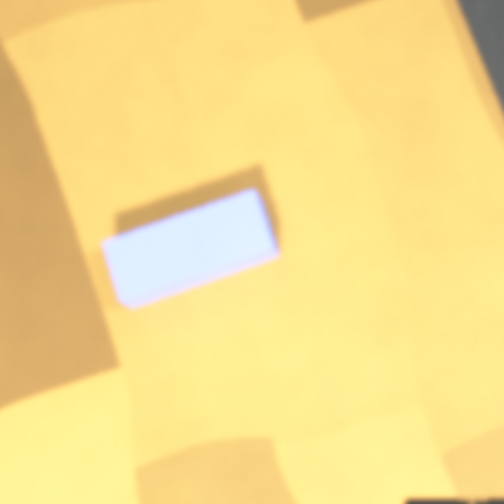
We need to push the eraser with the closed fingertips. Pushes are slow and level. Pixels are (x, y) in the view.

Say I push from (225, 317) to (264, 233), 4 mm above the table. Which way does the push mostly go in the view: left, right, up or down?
up

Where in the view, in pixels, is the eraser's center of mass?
(192, 249)

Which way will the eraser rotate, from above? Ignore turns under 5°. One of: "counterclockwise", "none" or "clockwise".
counterclockwise
